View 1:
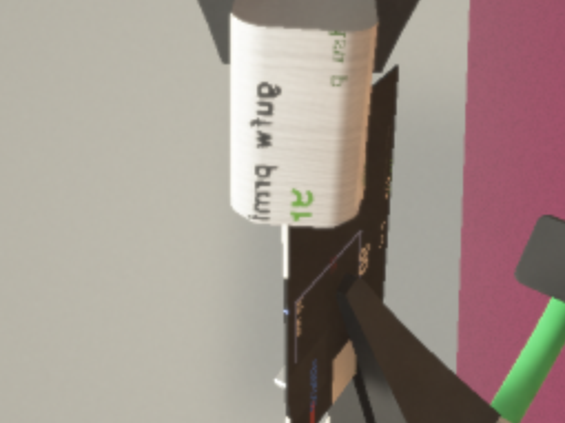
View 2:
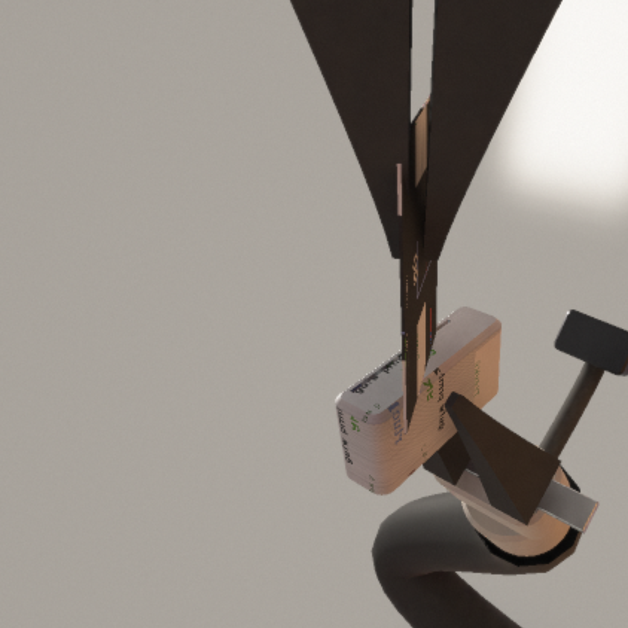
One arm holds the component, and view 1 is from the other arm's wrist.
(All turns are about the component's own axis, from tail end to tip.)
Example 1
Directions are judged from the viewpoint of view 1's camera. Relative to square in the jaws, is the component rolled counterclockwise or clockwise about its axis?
counterclockwise

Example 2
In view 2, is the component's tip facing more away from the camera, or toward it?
away

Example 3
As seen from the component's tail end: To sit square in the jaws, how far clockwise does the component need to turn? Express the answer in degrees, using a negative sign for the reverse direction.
-10

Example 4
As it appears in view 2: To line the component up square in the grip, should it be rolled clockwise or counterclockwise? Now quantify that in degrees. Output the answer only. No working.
10 deg counterclockwise
